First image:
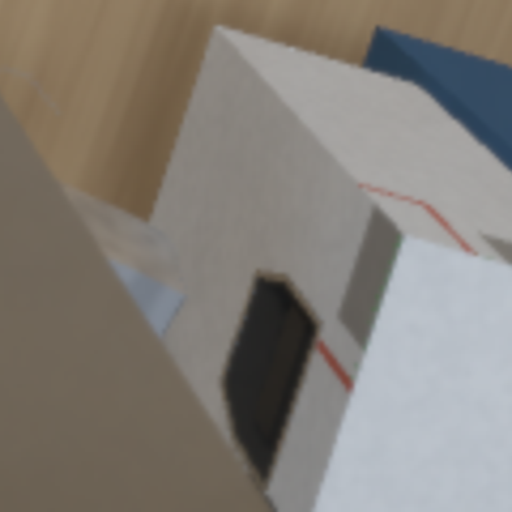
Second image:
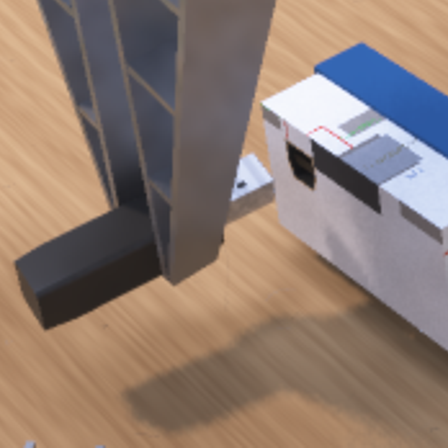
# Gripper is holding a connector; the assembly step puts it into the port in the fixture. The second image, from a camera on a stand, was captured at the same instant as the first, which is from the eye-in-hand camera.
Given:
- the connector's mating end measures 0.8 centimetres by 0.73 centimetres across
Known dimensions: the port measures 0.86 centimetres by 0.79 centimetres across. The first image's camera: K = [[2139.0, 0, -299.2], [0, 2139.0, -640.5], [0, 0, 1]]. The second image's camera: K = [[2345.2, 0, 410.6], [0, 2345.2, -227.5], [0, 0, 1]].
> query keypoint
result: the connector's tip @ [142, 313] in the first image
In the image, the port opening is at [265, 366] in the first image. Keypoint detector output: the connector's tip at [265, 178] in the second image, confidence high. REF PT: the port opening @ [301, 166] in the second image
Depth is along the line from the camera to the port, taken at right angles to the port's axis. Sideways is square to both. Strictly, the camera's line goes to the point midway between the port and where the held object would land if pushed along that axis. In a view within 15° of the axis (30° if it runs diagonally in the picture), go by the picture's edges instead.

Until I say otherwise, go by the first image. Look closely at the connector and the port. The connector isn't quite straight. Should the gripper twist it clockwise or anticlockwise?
anticlockwise
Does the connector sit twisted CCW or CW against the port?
It sits twisted 12° CW.
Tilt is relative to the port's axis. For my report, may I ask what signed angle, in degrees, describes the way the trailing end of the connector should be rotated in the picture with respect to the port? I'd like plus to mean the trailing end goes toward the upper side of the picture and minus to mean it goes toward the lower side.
-9°
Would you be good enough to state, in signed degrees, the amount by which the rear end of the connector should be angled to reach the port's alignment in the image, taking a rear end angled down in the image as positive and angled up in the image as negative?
+9°
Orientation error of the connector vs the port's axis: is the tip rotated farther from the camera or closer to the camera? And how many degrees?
1° closer
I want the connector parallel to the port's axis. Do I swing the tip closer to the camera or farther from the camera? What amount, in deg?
1° farther
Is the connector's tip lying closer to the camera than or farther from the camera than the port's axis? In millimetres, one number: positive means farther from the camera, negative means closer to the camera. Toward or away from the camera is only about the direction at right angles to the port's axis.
-0.9
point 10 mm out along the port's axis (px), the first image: [88, 316]
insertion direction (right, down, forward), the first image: [0.95, 0.31, 0.09]
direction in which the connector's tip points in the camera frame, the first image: [0.90, 0.44, 0.02]
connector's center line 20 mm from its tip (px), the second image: [170, 225]
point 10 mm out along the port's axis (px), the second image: [258, 189]
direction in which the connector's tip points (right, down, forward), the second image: [0.85, -0.37, 0.38]
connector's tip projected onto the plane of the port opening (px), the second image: [297, 161]
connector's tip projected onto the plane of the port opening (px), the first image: [276, 351]
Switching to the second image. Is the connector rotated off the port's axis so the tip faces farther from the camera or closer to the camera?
closer
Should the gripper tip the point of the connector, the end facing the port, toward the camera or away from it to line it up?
Away from it
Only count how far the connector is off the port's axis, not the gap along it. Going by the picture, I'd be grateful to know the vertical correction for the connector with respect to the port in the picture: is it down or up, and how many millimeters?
Down, 1.1 mm
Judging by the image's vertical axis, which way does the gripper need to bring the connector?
Down
